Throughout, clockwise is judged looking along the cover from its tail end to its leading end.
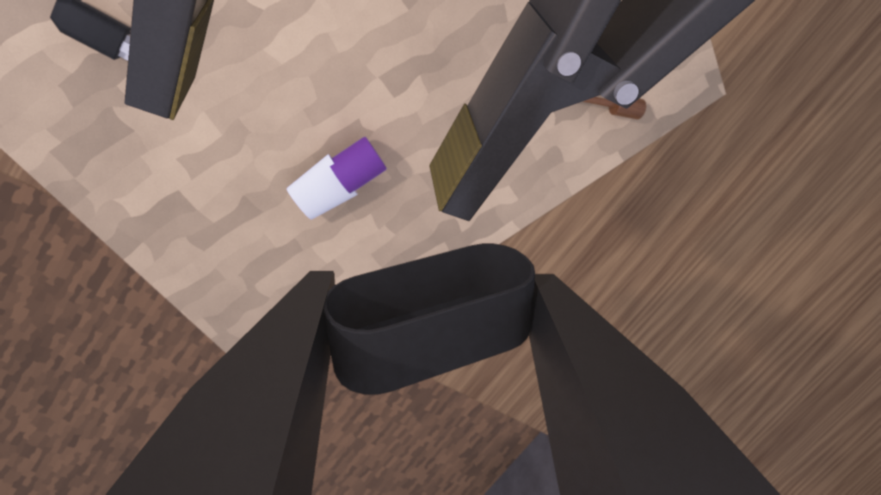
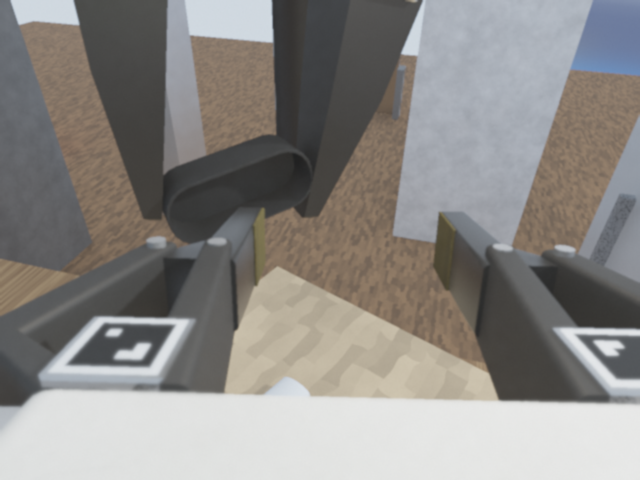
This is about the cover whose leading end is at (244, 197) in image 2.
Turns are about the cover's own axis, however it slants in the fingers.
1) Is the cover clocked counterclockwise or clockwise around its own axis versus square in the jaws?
clockwise
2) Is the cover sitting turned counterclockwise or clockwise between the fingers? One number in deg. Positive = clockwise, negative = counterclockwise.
22
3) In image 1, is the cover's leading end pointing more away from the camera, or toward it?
toward
